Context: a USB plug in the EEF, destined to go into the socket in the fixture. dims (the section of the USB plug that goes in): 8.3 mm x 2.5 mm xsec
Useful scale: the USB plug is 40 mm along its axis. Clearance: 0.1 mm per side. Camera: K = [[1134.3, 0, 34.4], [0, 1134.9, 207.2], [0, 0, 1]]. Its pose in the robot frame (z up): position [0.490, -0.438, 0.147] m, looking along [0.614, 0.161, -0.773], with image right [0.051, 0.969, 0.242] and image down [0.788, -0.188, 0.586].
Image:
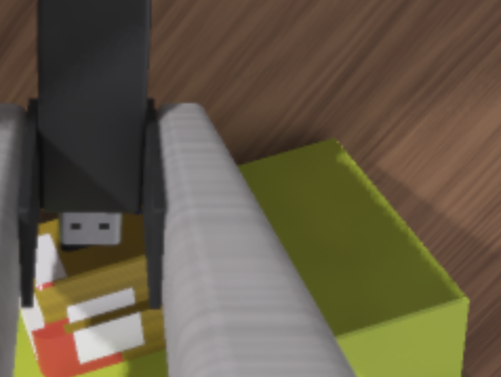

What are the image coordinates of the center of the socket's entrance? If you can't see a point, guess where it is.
(89, 239)

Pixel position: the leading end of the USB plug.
(89, 239)

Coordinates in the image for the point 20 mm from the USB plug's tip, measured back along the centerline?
(91, 113)

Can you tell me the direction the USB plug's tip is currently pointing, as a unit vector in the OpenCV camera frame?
[0.02, 0.79, 0.62]

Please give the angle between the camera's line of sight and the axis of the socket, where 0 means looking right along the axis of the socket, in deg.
49°

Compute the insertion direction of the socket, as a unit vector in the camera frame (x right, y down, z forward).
[0.16, 0.76, 0.63]

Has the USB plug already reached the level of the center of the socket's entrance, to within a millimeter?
No

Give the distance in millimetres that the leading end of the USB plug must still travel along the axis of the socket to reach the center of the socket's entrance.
5.5 mm

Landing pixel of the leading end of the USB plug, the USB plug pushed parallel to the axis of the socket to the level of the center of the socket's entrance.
(94, 269)

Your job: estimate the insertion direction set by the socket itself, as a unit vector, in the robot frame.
[0.99, 0.12, 0.00]

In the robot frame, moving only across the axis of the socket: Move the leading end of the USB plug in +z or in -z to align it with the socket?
-z

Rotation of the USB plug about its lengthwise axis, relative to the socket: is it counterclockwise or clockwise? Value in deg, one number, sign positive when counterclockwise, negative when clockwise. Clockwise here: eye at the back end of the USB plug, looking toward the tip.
-16

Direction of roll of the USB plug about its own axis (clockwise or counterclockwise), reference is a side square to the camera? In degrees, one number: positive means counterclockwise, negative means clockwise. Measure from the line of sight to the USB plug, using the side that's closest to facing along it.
1

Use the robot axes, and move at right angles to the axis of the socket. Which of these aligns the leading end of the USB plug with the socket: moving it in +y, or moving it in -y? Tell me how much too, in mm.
+y, 1.1 mm

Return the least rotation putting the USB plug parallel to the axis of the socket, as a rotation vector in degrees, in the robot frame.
[0, -1, 9]

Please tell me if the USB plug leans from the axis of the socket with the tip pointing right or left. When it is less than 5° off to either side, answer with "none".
Left

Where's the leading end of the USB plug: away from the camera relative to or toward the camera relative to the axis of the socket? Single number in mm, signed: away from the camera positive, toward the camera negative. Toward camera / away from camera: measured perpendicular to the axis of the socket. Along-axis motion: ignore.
-6.4

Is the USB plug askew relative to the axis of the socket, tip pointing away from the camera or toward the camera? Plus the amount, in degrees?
Toward, 1°

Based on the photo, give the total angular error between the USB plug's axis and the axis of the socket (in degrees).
9°
